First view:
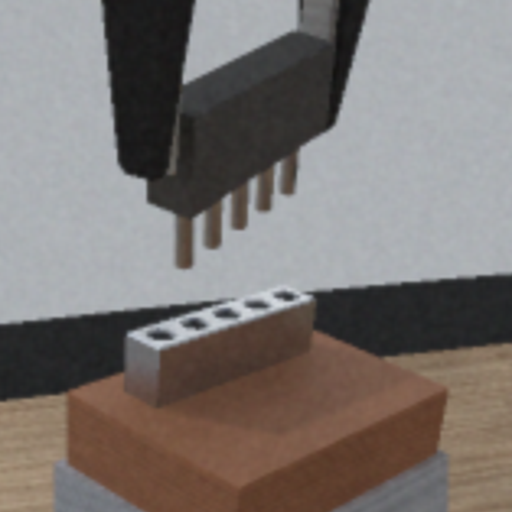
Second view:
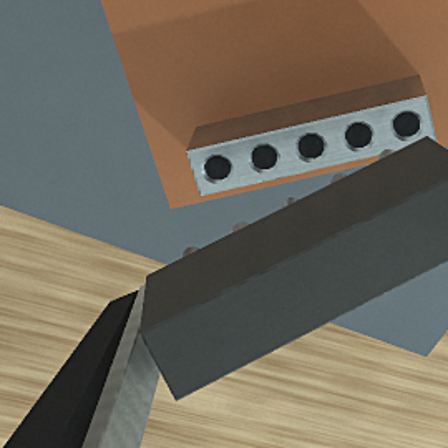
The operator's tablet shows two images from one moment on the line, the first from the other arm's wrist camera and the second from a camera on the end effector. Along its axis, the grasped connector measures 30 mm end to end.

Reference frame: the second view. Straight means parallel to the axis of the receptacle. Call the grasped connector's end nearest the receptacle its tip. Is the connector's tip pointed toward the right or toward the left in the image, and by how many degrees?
Toward the left, 8.7°

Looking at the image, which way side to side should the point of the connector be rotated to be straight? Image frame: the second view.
Right

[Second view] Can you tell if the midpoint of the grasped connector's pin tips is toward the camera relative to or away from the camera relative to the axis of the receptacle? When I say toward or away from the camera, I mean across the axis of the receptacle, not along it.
Away

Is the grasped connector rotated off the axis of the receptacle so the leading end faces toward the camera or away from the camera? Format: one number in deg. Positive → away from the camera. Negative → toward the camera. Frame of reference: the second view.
11.4

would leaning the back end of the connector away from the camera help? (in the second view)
yes

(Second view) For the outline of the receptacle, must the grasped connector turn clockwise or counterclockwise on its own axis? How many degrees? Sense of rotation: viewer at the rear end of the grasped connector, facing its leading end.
Clockwise, 9.9°

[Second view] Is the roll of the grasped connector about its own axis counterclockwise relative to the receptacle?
Yes
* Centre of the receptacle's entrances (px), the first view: [227, 313]
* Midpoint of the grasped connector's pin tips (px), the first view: [238, 225]
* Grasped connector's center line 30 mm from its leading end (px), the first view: [248, 71]
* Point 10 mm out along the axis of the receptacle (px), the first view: [231, 261]
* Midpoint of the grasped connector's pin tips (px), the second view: [291, 207]
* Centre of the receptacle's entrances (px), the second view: [311, 147]
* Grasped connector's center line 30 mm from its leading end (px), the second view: [325, 281]
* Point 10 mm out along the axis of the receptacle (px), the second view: [310, 173]
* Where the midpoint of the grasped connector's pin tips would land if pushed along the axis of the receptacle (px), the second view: [295, 164]
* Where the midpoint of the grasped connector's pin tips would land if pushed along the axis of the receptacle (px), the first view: [230, 305]

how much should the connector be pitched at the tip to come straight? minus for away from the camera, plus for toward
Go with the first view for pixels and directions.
+14.2°

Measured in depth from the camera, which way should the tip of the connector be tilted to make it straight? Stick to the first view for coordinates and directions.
Toward the camera

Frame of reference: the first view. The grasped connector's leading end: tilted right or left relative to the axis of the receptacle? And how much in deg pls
Right, 1.8°

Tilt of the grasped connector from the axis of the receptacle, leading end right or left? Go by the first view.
Right

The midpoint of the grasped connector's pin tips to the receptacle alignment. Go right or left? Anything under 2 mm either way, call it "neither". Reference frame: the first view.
neither
